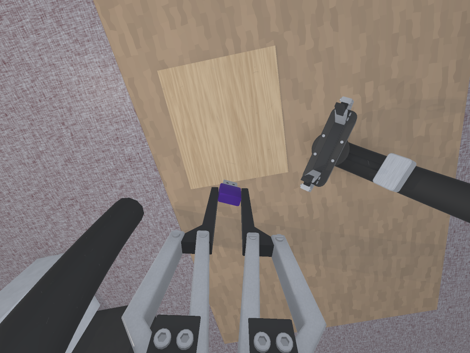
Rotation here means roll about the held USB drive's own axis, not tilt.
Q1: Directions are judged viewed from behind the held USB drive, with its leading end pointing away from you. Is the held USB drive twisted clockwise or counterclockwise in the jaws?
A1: Clockwise
